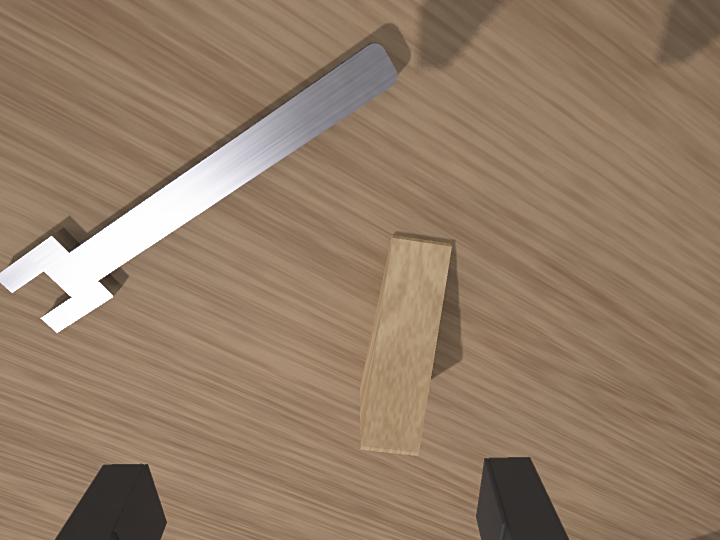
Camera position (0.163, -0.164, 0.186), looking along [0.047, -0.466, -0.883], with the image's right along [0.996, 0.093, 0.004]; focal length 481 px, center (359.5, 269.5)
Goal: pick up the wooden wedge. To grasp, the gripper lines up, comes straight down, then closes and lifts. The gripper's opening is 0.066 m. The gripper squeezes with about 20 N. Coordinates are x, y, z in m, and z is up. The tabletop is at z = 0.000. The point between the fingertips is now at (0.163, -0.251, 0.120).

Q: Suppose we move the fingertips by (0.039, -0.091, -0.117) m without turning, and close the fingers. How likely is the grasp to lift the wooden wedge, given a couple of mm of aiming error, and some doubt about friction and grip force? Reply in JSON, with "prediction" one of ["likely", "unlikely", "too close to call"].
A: {"prediction": "unlikely"}
